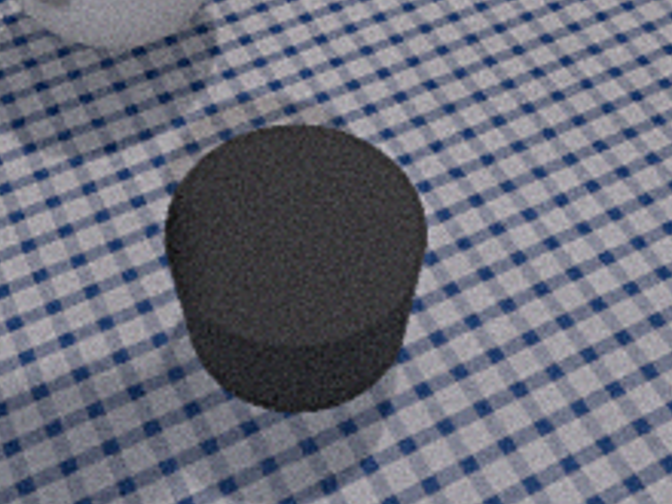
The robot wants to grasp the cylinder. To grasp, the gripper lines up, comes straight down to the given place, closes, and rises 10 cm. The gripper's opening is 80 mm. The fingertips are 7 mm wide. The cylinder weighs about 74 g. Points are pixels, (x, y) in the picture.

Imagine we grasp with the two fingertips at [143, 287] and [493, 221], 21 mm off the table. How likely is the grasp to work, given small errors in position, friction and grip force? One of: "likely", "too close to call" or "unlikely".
likely
